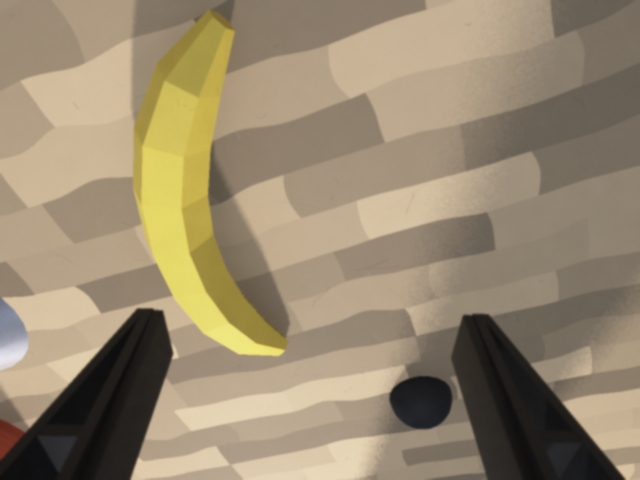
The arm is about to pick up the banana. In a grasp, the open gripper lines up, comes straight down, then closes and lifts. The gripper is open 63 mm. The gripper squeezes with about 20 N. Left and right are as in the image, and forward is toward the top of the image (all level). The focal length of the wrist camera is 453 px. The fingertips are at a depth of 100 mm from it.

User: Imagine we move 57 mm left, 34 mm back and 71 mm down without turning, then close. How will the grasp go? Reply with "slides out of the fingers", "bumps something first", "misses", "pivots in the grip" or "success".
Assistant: misses
